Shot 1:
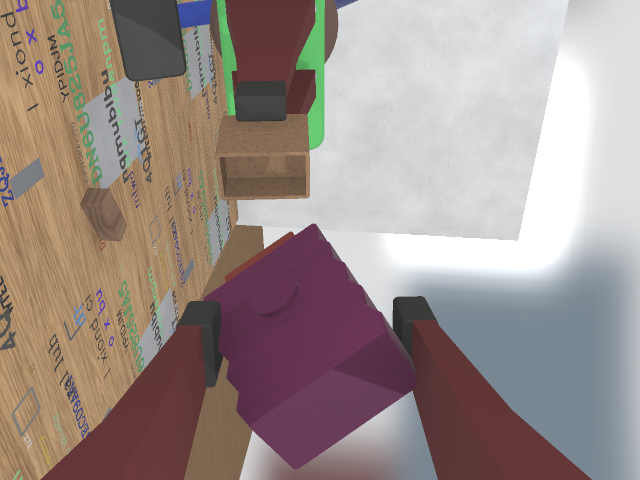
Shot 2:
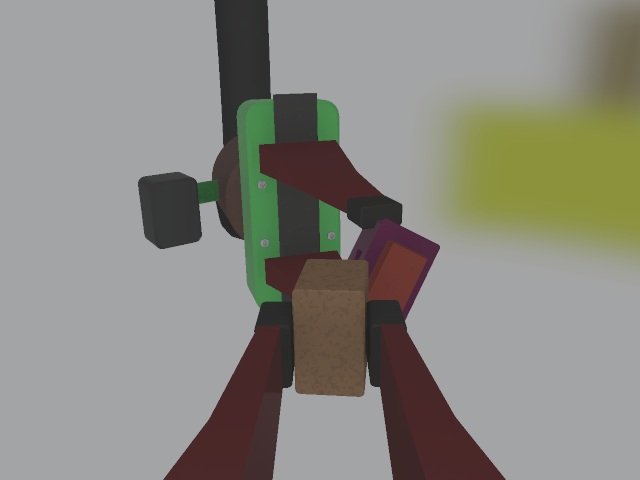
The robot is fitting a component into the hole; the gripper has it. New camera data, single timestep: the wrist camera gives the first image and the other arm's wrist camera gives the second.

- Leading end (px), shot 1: (268, 267)
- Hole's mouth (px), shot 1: (264, 176)
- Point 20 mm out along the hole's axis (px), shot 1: (261, 216)
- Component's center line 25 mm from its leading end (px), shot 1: (292, 313)
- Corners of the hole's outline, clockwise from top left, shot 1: (219, 157), (305, 155), (306, 195), (224, 197)
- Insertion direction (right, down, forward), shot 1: [-0.04, -0.66, 0.75]
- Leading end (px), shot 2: (395, 282)
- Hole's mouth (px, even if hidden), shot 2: (337, 307)
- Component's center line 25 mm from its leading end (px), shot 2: (381, 278)
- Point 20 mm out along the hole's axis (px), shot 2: (343, 282)
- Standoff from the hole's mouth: 24.1 mm
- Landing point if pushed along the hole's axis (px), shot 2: (395, 312)
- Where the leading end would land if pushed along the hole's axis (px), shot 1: (270, 217)
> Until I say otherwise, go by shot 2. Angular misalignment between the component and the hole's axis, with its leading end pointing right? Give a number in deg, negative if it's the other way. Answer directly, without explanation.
9
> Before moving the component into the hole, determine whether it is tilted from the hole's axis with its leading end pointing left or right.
Right
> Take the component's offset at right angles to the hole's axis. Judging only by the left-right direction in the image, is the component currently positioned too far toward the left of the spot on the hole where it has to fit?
No
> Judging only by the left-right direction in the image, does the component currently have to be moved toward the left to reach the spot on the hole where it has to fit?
Yes
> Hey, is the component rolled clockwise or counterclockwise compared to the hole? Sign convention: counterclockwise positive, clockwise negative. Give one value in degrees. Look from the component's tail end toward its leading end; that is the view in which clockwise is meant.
27
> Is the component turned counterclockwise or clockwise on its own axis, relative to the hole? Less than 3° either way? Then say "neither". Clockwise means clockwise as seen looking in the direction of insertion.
Counterclockwise
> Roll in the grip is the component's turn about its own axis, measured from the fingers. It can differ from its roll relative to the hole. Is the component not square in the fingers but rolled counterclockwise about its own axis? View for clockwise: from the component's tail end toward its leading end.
Yes
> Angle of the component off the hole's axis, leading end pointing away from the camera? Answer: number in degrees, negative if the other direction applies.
-18
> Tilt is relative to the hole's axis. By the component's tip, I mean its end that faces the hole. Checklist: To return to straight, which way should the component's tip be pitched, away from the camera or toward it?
The tip should be pitched 18° away from the camera.
